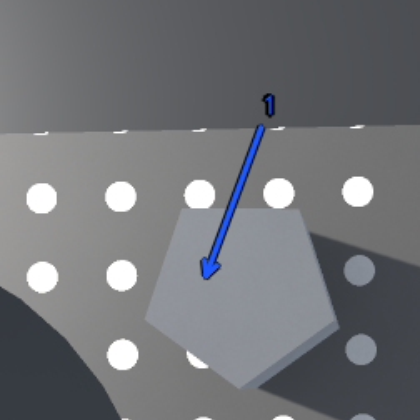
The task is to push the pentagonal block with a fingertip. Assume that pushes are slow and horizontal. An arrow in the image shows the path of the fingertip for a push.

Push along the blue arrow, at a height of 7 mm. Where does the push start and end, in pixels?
From (261, 127) to (206, 275)

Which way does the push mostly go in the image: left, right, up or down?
down

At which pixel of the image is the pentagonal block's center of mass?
(249, 295)

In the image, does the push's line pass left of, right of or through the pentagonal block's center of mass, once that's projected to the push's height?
Left of it

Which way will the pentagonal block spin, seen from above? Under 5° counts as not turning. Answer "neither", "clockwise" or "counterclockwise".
counterclockwise
